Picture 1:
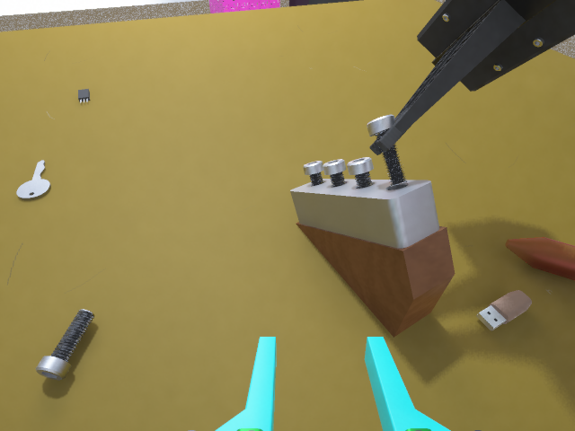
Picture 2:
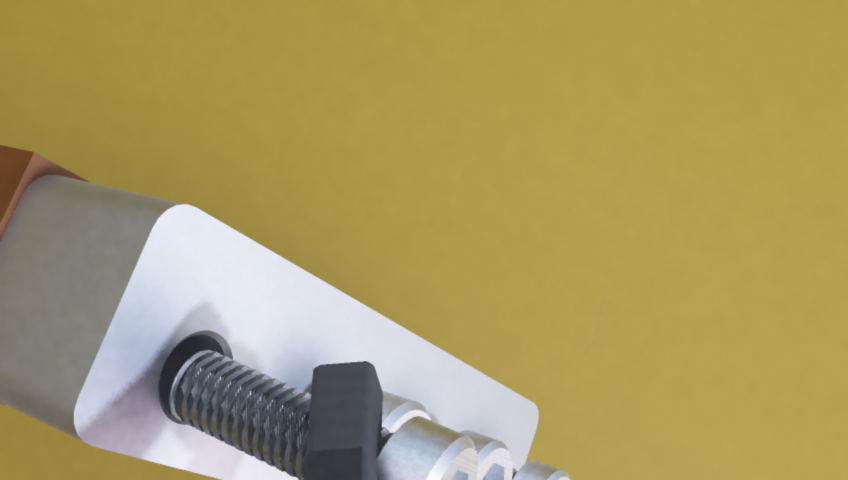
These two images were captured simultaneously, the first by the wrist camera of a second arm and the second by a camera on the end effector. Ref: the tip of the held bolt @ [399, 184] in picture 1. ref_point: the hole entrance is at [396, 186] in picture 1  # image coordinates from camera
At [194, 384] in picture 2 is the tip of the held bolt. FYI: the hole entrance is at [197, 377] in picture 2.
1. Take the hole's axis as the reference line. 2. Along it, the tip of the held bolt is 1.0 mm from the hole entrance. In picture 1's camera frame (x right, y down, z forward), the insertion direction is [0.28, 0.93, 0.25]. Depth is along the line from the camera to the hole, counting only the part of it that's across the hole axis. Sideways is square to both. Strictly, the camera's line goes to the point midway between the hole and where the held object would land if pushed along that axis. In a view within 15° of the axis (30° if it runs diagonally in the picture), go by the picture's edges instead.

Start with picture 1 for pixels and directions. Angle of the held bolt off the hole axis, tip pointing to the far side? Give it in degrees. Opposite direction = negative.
-11

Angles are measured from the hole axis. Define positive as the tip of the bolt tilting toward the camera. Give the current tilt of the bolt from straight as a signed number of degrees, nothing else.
11

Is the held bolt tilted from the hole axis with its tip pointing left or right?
Right

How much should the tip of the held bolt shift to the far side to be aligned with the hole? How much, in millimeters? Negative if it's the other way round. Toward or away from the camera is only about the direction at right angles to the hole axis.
0
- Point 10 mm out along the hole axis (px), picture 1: [393, 169]
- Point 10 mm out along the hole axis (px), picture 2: [251, 397]
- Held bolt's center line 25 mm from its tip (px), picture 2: [355, 460]
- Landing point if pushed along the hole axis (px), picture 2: [189, 382]
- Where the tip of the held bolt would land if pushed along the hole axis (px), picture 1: [399, 186]

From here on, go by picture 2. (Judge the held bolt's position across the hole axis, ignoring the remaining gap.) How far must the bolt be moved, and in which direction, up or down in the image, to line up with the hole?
1 mm up

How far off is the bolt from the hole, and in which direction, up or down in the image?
1 mm down

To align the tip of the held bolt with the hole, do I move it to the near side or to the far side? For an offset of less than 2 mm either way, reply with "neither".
neither

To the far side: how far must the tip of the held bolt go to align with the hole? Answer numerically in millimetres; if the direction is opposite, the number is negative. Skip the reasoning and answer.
1
